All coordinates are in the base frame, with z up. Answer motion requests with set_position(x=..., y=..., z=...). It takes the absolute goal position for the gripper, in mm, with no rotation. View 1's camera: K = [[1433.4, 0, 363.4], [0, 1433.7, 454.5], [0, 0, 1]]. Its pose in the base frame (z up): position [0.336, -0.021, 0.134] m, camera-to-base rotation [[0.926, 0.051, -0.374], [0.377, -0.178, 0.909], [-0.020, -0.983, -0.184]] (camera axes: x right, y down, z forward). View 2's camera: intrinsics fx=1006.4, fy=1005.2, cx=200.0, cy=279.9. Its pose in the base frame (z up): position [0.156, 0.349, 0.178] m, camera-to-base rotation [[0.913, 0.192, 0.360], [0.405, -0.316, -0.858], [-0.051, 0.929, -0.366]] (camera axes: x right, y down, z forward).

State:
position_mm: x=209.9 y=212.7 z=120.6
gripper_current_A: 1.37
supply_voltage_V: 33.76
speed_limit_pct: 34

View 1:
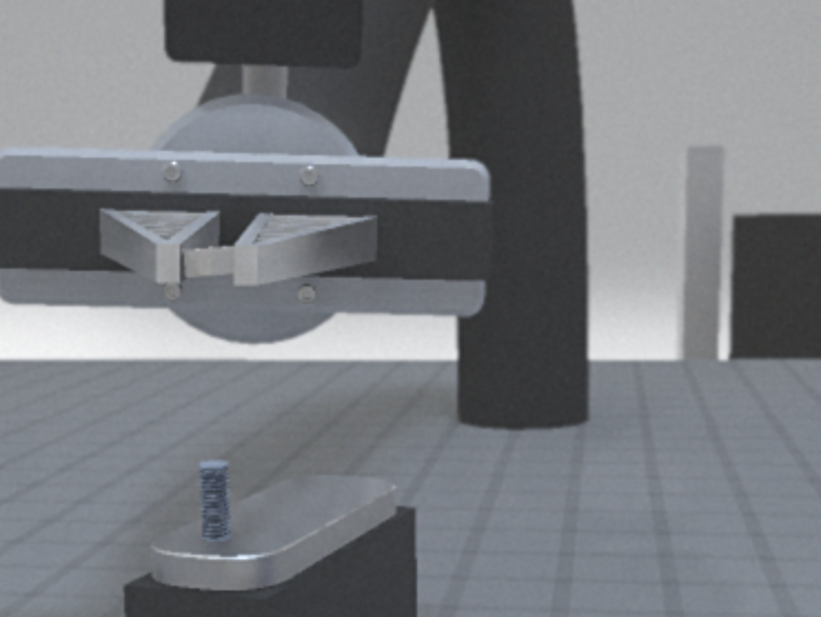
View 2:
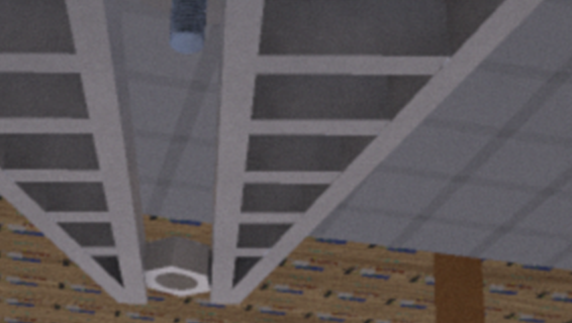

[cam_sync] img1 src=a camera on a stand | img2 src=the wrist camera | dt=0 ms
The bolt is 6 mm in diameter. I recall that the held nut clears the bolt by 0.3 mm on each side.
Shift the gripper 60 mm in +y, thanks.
set_position(x=209.9, y=272.7, z=120.6)
